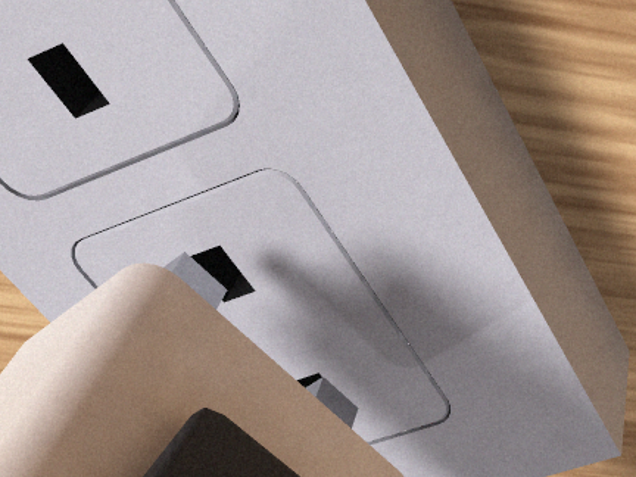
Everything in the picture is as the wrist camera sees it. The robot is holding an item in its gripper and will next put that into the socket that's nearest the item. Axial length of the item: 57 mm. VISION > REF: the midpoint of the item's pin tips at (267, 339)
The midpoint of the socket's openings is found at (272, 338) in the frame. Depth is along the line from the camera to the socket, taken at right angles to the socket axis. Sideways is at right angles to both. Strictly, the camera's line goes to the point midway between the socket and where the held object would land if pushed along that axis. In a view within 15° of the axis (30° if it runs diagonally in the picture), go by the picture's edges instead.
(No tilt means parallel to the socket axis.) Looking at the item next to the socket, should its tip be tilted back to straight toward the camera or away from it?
Its tip should be tilted back toward the camera.

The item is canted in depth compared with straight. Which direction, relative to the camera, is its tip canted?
Away from the camera

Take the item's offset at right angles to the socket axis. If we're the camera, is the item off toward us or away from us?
toward us

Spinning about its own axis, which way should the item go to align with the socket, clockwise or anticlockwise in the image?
It should go clockwise.
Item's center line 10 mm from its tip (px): (244, 387)
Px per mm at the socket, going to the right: 7.8
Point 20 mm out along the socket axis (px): (227, 432)
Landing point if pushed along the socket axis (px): (289, 294)
